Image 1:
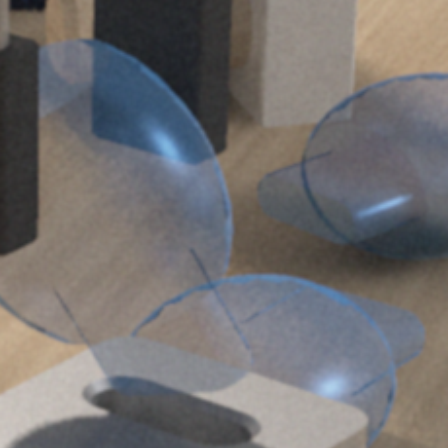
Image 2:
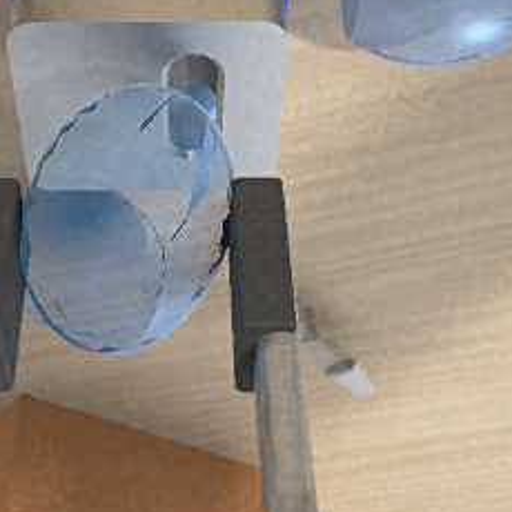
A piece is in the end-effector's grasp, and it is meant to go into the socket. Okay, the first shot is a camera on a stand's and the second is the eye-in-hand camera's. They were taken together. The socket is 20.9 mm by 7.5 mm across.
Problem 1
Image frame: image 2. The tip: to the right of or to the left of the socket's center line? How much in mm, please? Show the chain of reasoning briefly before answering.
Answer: Tip at (193, 139), socket at (192, 109)
Gap along the axis ≈ 4.8 mm
Pushed straight in, it lands at (192, 117)
Its miss has a component of 0.1 px right
Scale that way ≈ 6.42 px/mm
Offset = 0.1 / 6.42 = 0.0 mm
Final answer: 0.0 mm
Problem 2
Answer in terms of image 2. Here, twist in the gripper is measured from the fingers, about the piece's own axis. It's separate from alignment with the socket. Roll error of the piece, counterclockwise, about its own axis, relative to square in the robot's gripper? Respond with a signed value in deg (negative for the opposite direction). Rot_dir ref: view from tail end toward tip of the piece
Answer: -4
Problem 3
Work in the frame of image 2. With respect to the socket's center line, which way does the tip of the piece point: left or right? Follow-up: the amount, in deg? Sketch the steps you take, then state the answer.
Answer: Tip at (193, 139)
30 mm back along its center line: (118, 231)
If it were straight, that would be at (196, 302)
The difference has a component of 75.1 px left
At about 7.66 px/mm, that's 75.1 / 7.66 = 9.8 mm
Its tail end leans asin(9.8 / 30) = 19° that way, so its tip points right
Final answer: Right, 19°
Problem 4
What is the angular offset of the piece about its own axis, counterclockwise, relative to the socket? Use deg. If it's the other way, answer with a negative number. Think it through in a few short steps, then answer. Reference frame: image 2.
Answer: Across its tip, its midline runs from (173, 135) to (213, 143)
Matched to the socket, that would run from (173, 135) to (213, 143)
So it's rolled about 0°
Final answer: 0
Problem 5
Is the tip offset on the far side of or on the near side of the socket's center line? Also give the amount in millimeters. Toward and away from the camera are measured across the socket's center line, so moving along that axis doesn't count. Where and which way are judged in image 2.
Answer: Far side, 1.8 mm
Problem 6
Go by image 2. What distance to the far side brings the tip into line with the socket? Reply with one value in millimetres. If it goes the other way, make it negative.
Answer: -1.8
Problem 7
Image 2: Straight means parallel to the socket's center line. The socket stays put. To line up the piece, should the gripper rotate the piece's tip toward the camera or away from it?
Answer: Rotate the tip 22° toward the camera.
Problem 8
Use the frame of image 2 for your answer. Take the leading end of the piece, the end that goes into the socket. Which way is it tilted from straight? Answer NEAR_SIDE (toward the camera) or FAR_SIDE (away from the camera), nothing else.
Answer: FAR_SIDE
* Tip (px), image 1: (184, 376)
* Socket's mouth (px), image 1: (170, 410)
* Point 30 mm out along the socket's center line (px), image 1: (177, 162)
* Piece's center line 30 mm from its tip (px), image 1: (57, 161)
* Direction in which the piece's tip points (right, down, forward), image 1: [0.51, 0.76, 0.42]
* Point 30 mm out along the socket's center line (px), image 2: (195, 264)
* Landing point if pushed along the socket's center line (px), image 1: (183, 414)
